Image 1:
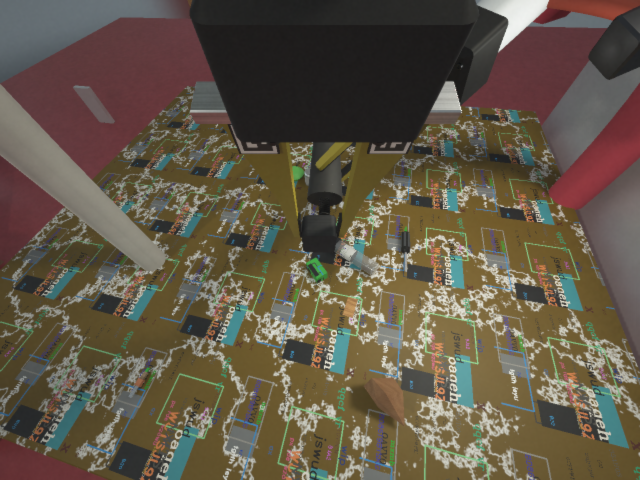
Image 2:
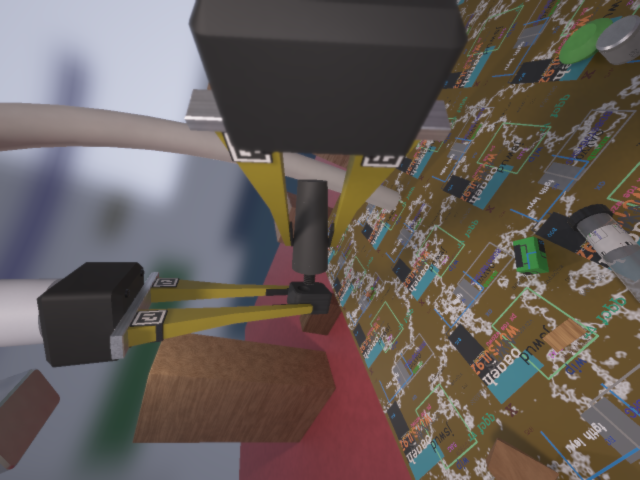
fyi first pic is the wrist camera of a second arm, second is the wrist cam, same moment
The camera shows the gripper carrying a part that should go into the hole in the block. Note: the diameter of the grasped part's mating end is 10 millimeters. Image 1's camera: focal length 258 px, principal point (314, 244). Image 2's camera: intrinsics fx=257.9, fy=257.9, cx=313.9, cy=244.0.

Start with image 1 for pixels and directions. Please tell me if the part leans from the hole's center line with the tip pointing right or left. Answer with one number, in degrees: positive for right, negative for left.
-2
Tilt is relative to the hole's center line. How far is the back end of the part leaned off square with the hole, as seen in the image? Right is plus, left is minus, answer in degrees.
2°
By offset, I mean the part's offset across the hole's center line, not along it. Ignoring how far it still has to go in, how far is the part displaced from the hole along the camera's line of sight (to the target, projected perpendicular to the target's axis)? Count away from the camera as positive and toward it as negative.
+3.2 mm
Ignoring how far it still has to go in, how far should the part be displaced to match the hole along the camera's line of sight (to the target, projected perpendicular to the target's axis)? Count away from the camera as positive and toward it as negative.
-3.2 mm
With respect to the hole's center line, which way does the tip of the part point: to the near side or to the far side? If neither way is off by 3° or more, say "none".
Far side
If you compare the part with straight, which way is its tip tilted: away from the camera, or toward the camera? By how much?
Away from the camera, 9 degrees
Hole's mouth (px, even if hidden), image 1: (322, 220)
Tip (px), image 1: (324, 215)
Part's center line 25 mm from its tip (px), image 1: (325, 187)
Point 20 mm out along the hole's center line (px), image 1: (321, 199)
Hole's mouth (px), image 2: (303, 288)
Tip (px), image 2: (309, 282)
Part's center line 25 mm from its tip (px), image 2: (310, 254)
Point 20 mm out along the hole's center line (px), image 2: (307, 266)
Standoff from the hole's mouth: 6.4 mm
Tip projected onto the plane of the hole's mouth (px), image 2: (308, 289)
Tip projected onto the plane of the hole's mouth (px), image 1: (324, 222)
